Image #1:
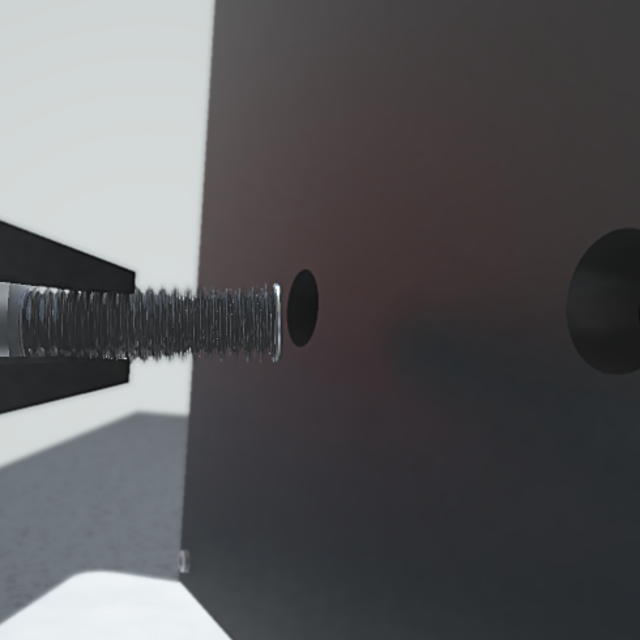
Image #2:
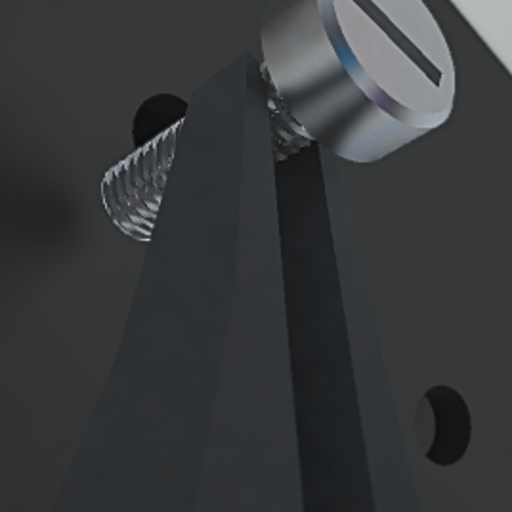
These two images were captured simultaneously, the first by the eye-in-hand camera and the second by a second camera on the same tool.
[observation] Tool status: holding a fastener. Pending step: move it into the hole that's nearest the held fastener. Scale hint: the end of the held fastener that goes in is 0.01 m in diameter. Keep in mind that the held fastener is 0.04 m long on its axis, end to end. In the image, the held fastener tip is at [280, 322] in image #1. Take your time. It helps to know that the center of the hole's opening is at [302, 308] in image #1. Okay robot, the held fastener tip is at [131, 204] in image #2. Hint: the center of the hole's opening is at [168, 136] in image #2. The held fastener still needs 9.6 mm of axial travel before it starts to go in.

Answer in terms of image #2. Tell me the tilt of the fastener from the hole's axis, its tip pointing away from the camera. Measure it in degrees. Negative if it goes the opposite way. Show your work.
Tip at [131, 204]
30 mm back along its center line: [318, 83]
If it were straight, that would be at [299, 166]
The difference has a component of 51.3 px farther from the camera
At about 7.64 px/mm, that's 51.3 / 7.64 = 6.7 mm
Its tail end leans asin(6.7 / 30) = 13° that way, so its tip points closer to the camera
Answer: -13

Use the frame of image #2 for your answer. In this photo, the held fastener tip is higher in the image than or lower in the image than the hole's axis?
Lower

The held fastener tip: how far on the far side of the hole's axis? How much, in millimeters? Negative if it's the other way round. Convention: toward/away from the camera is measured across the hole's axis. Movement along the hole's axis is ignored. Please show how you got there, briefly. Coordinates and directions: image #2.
Image #2: tip at [131, 204], hole at [168, 136]
Image #1: tip at [280, 322], hole at [302, 308]
Let g be the gap along the axis, d the offset away from image #2's camera, and s the offset downward in image #2
s ≈ 6.9 mm
In image #2 it looks -6.4 mm out along the axis: 0.59 g + 0.81 d - 0.03 s = -6.4
In image #1 it looks 2.5 mm out along the axis: 0.92 g + 0.34 d - 0.21 s = 2.5
Solving: g = 9.7 mm, d = -14.7 mm
Answer: -14.7

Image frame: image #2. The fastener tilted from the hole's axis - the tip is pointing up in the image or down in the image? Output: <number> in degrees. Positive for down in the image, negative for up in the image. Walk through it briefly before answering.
Tip at [131, 204]
30 mm back along its center line: [318, 83]
If it were straight, that would be at [299, 166]
The difference has a component of 75.2 px up in the image
At about 10.18 px/mm, that's 75.2 / 10.18 = 7.4 mm
Its tail end leans asin(7.4 / 30) = 14° that way, so its tip points down in the image
Answer: 14

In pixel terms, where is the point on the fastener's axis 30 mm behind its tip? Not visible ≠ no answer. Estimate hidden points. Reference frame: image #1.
[39, 326]

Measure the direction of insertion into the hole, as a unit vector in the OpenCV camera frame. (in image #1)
[0.97, 0.06, 0.23]

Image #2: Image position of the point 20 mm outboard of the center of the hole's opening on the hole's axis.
[266, 107]

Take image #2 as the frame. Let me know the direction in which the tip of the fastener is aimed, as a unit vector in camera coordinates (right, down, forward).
[-0.61, 0.44, 0.66]

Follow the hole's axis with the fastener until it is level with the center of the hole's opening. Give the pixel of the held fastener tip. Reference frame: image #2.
[89, 213]

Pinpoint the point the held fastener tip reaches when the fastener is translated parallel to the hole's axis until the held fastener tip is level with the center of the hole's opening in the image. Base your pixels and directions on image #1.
[352, 327]
